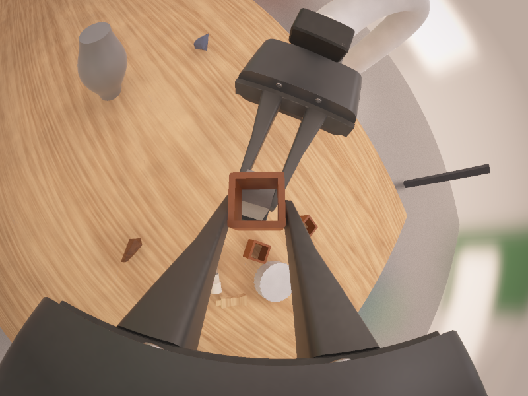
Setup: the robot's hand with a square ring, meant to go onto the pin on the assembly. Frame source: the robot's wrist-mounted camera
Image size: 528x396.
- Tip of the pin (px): (258, 188)
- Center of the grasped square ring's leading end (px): (259, 207)
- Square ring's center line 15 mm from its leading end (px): (257, 201)
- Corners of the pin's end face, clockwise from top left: (247, 169), (278, 178), (269, 208), (237, 199)
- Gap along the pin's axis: 2.3 mm
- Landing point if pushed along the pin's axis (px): (259, 207)

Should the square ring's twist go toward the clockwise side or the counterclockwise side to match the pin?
clockwise

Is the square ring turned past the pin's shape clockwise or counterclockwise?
counterclockwise

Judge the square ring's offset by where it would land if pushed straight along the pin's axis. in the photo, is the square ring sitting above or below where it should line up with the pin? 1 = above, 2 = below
2

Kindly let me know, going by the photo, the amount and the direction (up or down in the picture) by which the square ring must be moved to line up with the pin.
Up, 11.7 mm

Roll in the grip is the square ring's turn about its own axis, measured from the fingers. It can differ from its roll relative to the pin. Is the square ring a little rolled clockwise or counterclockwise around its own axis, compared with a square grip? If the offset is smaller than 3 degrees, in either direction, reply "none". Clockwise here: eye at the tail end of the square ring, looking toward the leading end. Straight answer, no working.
Counterclockwise

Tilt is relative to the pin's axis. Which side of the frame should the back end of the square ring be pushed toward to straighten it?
Right
